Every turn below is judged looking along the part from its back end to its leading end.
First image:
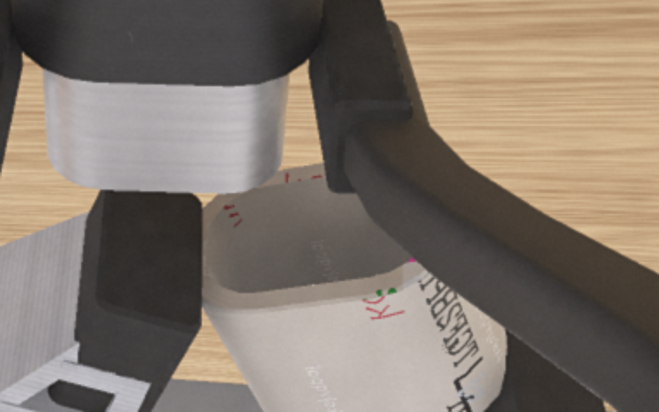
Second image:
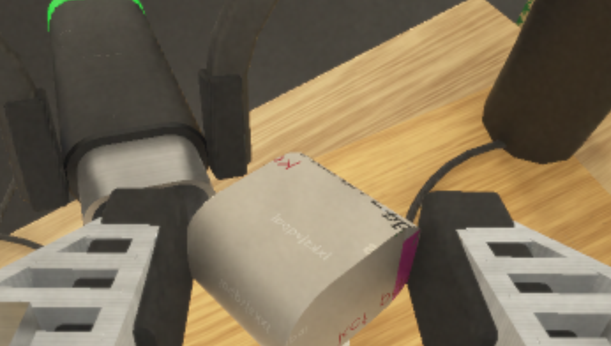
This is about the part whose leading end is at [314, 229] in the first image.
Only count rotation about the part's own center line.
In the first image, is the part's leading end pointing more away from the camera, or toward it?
toward
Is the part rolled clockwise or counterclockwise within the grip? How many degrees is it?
counterclockwise, 4°
